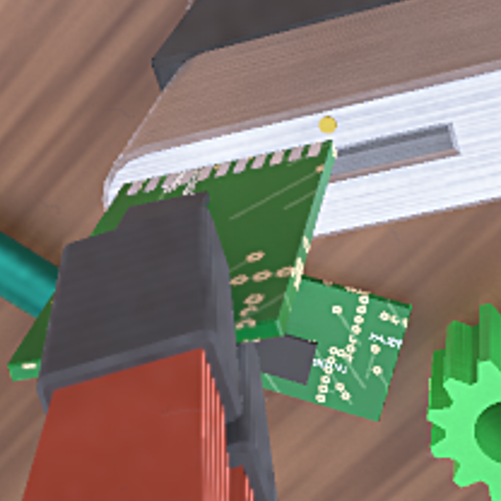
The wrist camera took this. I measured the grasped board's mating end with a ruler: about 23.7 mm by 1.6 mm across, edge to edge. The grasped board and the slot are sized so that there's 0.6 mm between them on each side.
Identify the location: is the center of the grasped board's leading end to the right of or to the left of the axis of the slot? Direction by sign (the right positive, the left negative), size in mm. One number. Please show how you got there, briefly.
Tip at (227, 168), slot at (340, 163)
Gap along the axis ≈ 9.1 mm
Pushed straight in, it lands at (242, 136)
Its miss has a component of 101.5 px to the left
Scale that way ≈ 8.98 px/mm
Offset = 101.5 / 8.98 = 11.3 mm
Answer: -11.3

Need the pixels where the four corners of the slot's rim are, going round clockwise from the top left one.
(232, 176), (447, 127), (453, 150), (240, 197)

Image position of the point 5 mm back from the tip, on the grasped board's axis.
(218, 187)

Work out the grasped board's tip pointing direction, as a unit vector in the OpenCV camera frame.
[0.23, -0.32, 0.92]

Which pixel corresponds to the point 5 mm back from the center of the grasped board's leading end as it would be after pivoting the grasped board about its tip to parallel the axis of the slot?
(218, 187)
